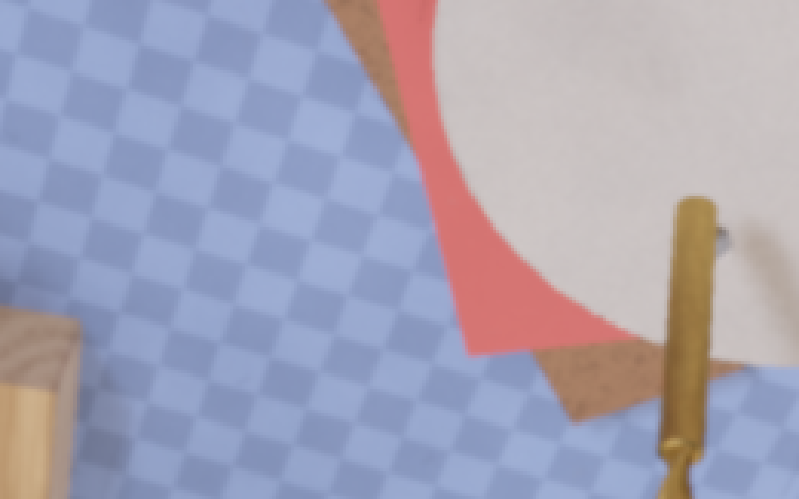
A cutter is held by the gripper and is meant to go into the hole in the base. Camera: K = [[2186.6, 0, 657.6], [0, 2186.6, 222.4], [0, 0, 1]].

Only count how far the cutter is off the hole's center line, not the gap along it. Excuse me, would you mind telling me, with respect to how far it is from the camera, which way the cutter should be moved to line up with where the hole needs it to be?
Farther from the camera
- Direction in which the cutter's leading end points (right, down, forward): [0.06, -0.74, 0.67]
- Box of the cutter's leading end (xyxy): [674, 192, 718, 221]
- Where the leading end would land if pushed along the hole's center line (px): (697, 157)
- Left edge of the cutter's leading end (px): (674, 206)
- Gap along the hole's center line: 7 mm
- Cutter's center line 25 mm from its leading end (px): (679, 474)
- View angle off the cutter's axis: 48°
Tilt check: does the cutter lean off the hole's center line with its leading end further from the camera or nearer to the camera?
Nearer
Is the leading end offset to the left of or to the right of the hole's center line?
Left
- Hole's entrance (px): (706, 243)
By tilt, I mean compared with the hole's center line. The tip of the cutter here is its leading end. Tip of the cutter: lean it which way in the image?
Left
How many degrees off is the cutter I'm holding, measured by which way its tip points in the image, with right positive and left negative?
3°
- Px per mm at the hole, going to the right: 12.3
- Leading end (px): (696, 207)
